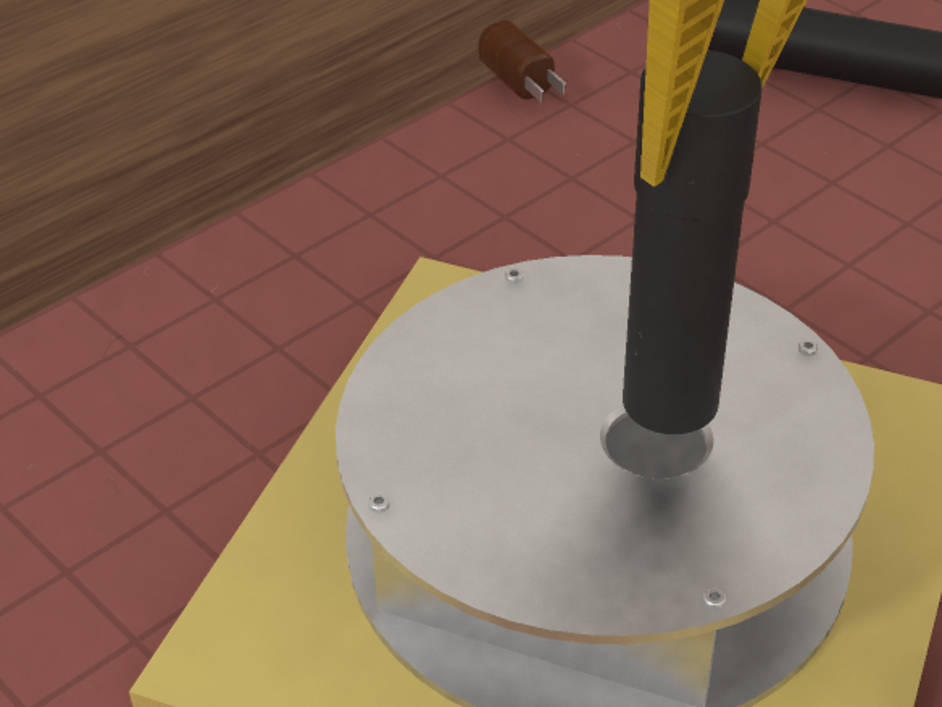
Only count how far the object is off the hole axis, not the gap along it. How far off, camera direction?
2.1 mm too close to the camera.

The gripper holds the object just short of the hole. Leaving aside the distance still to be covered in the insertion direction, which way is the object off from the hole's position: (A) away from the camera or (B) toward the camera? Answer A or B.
B

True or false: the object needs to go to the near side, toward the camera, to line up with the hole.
False

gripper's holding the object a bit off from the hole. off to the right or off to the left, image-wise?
to the right
